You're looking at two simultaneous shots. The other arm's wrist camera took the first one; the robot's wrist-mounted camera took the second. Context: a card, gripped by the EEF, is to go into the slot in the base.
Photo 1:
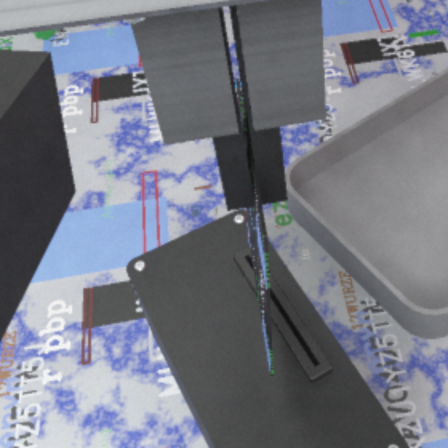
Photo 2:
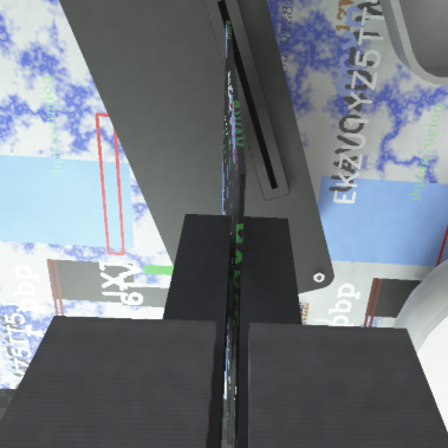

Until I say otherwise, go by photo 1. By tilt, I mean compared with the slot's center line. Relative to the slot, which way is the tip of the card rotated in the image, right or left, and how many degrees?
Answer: Left, 3 degrees
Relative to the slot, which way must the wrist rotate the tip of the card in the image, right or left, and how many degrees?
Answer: Right, 3 degrees
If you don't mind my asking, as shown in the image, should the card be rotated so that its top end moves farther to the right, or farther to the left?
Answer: Its top end should move 3° farther to the left.
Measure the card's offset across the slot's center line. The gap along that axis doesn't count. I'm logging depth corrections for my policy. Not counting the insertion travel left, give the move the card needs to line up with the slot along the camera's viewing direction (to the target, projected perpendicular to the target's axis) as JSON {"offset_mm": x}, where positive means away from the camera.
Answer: {"offset_mm": 3.8}
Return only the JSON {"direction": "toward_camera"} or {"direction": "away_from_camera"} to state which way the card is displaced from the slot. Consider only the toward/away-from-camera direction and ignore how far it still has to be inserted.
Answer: {"direction": "toward_camera"}
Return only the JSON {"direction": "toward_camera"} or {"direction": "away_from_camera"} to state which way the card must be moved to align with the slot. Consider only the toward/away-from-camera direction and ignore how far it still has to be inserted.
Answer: {"direction": "away_from_camera"}
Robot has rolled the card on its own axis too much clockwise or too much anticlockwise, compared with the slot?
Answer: clockwise
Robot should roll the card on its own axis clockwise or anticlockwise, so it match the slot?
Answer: anticlockwise
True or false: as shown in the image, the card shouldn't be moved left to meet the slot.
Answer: True
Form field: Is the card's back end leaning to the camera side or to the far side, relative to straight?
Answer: The back end leans 5° to the camera side.
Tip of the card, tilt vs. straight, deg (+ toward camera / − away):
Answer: -5°
